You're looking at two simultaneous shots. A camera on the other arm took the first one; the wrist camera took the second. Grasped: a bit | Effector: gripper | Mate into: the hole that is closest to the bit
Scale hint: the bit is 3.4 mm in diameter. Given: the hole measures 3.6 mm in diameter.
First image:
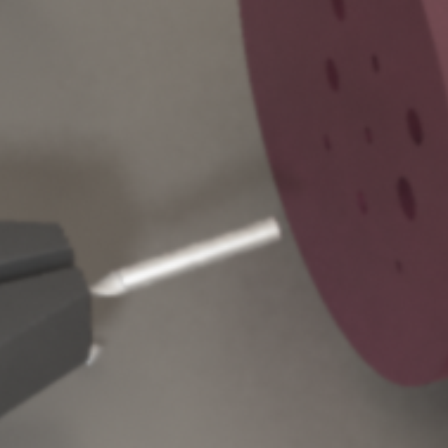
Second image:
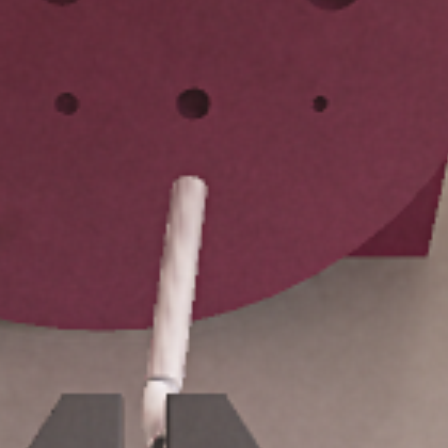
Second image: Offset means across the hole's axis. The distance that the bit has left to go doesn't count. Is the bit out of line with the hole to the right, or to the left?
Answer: left
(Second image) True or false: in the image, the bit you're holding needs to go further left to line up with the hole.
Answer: False
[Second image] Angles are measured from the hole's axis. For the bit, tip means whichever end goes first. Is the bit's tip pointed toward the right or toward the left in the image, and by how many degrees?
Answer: Toward the right, 7.8°
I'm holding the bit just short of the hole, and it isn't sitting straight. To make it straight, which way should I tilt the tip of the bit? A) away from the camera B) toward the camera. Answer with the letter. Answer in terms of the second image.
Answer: A
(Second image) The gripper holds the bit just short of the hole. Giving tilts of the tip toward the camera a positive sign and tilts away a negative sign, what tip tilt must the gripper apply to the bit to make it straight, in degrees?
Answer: -15.1°
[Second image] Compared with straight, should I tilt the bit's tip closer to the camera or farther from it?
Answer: Farther from the camera.
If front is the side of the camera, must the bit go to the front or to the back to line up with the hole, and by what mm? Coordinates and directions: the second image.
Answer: To the front, 1 mm.
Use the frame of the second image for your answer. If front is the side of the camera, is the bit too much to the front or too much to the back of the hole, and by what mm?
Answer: Too much to the back, 1 mm.
